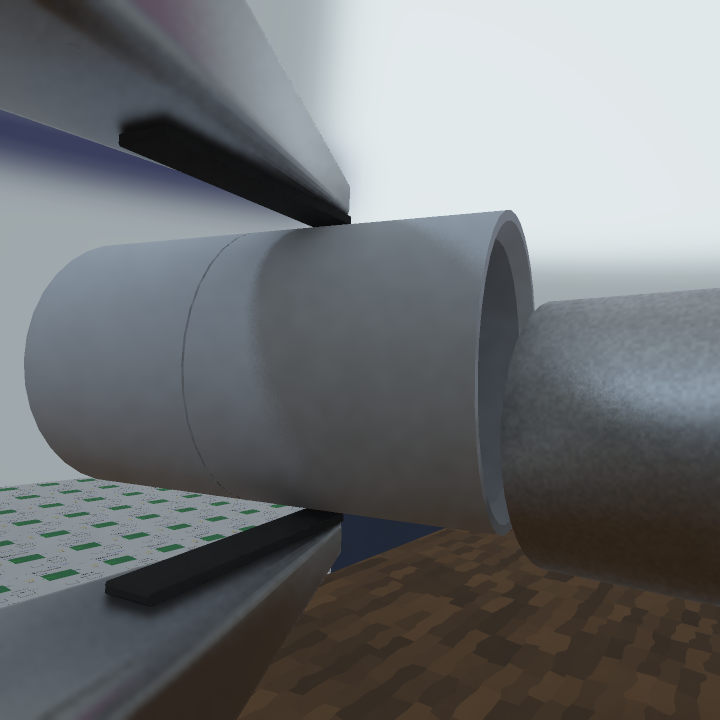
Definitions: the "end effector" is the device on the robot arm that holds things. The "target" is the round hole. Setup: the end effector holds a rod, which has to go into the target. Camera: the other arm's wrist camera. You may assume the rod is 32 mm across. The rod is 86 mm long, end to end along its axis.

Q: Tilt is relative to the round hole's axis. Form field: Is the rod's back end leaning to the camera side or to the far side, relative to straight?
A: The back end leans 14° to the camera side.

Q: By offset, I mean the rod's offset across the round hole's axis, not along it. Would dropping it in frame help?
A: No

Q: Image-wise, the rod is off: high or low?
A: Low

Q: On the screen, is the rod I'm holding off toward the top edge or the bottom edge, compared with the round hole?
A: bottom
